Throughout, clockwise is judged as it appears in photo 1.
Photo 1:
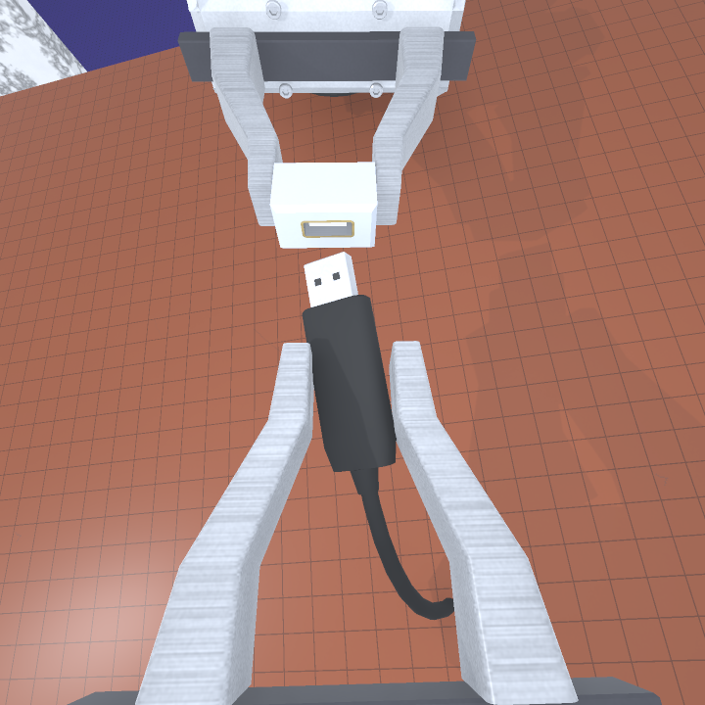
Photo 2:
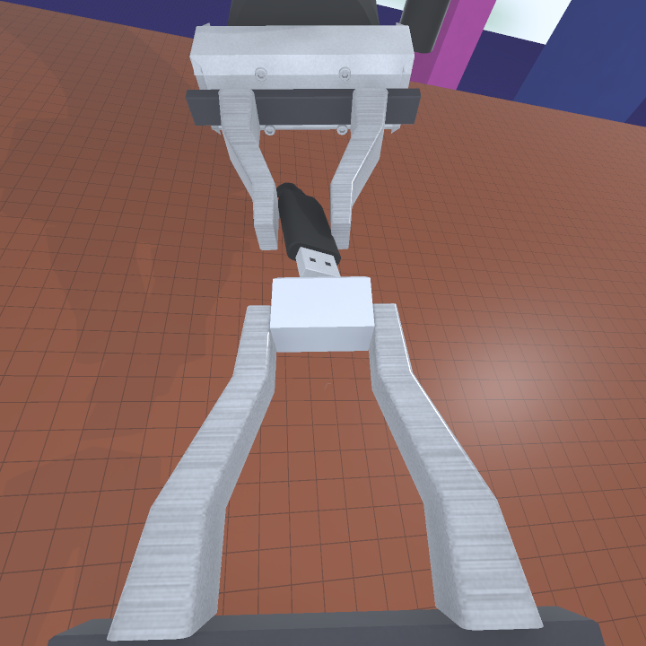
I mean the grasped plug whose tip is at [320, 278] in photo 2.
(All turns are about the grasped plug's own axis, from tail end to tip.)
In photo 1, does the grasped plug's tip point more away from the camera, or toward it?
Away

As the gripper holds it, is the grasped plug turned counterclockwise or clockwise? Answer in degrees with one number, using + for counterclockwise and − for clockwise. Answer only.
24

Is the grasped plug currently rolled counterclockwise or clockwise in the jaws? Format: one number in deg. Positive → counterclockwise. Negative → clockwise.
24
